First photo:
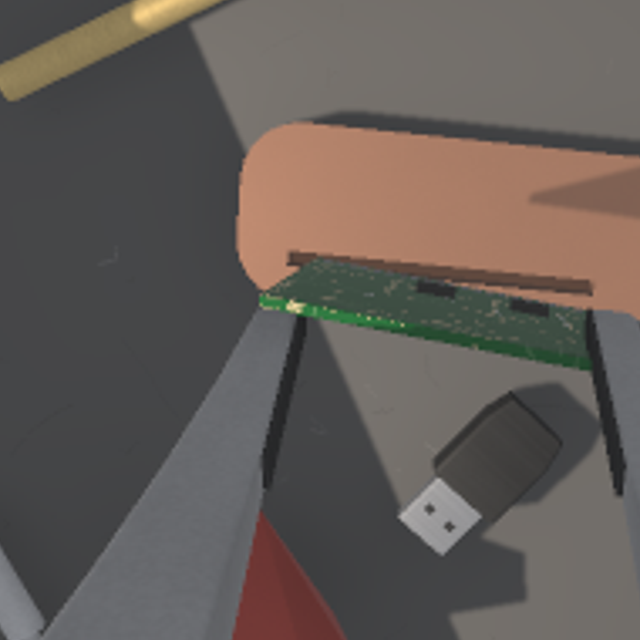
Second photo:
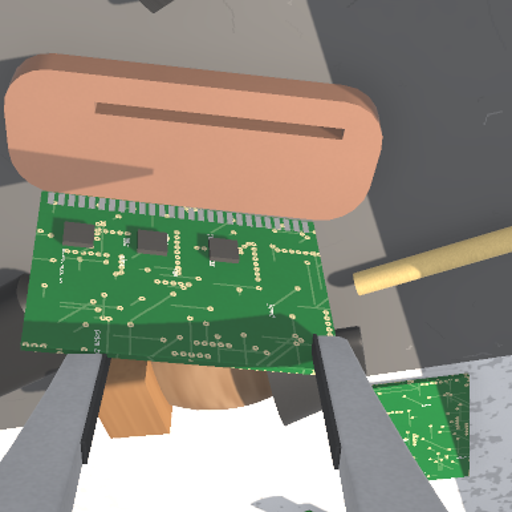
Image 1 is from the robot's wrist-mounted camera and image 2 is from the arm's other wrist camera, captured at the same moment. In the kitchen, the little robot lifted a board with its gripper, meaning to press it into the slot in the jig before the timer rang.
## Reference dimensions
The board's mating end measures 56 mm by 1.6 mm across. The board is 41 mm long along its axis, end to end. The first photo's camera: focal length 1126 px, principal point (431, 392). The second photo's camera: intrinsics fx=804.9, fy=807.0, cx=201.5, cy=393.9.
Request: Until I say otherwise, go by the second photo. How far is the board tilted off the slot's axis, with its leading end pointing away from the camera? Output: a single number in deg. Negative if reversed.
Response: -1
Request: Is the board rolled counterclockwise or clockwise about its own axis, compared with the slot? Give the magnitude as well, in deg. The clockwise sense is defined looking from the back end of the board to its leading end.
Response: clockwise, 5°
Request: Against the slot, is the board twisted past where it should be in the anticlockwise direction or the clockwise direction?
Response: clockwise
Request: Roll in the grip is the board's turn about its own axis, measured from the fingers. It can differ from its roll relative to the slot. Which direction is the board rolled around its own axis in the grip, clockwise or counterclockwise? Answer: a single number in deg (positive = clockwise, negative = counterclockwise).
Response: +10
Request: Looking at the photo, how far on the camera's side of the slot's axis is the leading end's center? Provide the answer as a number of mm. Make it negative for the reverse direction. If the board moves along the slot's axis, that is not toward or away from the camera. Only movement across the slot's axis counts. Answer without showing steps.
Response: -1.7
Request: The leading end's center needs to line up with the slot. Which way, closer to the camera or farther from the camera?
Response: closer
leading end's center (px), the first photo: (489, 295)
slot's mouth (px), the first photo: (441, 273)
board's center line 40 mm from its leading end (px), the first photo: (481, 342)
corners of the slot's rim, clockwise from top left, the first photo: (287, 250), (594, 280), (592, 296), (286, 266)
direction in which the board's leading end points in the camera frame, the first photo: [0.07, -0.23, 0.97]
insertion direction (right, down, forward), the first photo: [-0.01, -0.25, 0.97]
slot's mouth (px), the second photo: (219, 121)
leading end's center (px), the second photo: (180, 209)
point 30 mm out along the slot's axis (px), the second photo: (214, 201)
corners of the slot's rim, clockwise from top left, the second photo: (94, 101), (345, 129), (342, 140), (94, 113)
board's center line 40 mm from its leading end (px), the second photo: (185, 355)
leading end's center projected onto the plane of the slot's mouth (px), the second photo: (189, 125)
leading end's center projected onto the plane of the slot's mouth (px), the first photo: (479, 267)
